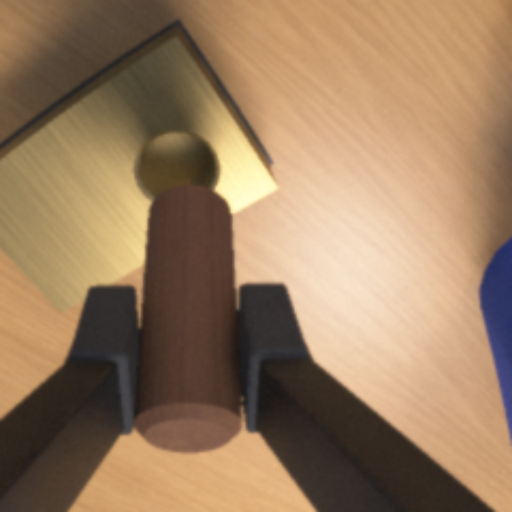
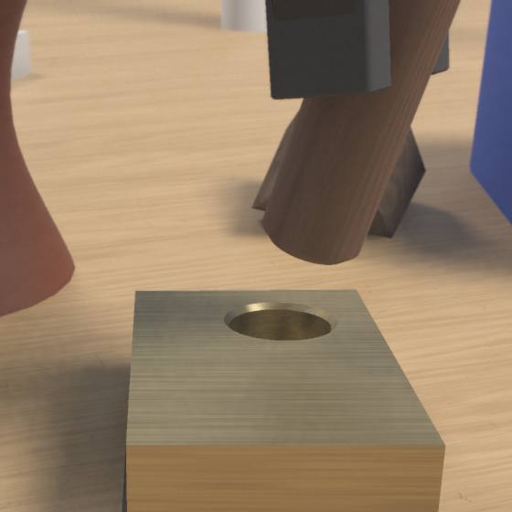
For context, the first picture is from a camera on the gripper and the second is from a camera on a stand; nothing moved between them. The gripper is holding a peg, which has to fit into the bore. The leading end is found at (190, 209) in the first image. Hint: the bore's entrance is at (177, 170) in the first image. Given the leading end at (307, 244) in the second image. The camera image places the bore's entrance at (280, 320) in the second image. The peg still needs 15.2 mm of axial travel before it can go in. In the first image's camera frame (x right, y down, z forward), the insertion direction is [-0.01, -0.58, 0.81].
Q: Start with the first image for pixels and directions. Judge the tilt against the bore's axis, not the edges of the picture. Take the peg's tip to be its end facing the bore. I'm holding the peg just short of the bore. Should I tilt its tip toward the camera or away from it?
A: Away from the camera.
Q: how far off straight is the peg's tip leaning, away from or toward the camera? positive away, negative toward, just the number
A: -18°
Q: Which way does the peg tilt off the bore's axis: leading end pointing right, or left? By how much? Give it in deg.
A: 0 degrees
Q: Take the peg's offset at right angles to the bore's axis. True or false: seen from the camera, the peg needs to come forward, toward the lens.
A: True
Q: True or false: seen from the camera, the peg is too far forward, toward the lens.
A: False
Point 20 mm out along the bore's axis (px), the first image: (175, 205)
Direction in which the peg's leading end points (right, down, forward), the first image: [0.00, -0.80, 0.60]
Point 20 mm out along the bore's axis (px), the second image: (284, 221)
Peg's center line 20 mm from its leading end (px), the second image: (343, 148)
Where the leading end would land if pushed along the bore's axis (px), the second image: (303, 319)
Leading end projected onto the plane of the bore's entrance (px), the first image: (189, 183)
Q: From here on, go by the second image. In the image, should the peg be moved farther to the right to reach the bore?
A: No
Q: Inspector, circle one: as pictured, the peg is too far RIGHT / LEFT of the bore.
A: Right
